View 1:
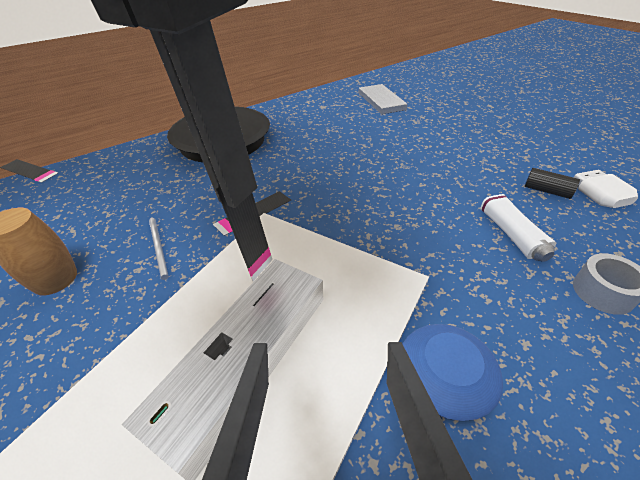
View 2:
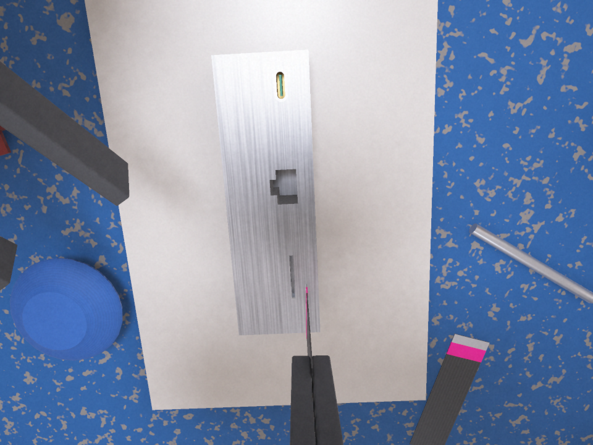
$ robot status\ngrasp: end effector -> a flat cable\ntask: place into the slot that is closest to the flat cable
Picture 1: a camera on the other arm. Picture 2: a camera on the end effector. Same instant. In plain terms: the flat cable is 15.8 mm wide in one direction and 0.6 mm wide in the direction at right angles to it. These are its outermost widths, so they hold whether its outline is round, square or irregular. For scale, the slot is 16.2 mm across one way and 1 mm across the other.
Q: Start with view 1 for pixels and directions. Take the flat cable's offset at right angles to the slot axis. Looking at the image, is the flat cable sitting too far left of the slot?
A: No
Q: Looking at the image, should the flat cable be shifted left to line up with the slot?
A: Yes
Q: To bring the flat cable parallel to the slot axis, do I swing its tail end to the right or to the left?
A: Right
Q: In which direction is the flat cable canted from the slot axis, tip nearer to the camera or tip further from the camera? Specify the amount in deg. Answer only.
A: Further, 3 degrees
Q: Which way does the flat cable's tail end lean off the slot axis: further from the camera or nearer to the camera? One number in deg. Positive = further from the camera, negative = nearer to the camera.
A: -3
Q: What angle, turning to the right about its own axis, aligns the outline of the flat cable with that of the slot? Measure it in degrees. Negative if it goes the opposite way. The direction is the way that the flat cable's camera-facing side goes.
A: 3
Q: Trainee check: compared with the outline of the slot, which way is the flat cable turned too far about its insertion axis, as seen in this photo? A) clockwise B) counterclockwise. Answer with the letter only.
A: A
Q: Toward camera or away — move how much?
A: 8.5 mm toward the camera.
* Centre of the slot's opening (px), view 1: (263, 293)
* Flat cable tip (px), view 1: (262, 270)
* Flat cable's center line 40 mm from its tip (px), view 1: (243, 213)
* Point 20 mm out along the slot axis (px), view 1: (257, 267)
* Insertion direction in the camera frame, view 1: [0.03, 0.73, 0.69]
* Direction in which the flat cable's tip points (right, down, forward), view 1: [0.10, 0.67, 0.74]
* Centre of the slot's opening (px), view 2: (292, 277)
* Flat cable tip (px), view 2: (306, 305)
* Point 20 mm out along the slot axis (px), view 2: (290, 301)
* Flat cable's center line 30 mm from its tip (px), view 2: (308, 342)
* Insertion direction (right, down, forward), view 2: [0.01, -0.27, 0.96]
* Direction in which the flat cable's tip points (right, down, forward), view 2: [0.00, -0.17, 0.99]
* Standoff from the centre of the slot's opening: 8.2 mm
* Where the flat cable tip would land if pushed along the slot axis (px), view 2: (306, 295)
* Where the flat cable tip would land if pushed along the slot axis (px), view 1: (264, 280)
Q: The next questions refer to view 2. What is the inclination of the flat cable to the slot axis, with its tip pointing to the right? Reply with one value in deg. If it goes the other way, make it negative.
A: -1
